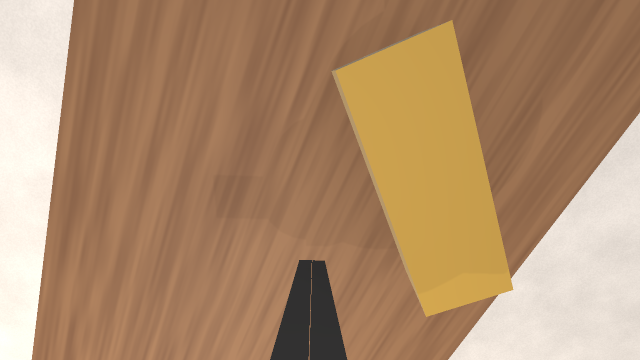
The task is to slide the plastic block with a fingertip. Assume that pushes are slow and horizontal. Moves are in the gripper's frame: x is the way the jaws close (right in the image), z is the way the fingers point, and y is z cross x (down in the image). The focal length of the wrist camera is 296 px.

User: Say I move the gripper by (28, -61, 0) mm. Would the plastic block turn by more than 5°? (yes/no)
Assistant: yes

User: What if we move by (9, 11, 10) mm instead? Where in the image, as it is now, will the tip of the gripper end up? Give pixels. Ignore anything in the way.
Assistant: (330, 272)

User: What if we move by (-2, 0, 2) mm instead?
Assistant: (308, 263)

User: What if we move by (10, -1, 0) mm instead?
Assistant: (335, 263)

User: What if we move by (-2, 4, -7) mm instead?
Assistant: (305, 283)

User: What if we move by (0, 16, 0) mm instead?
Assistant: (311, 295)

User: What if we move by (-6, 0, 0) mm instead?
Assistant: (298, 265)

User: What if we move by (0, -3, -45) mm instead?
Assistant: (309, 355)
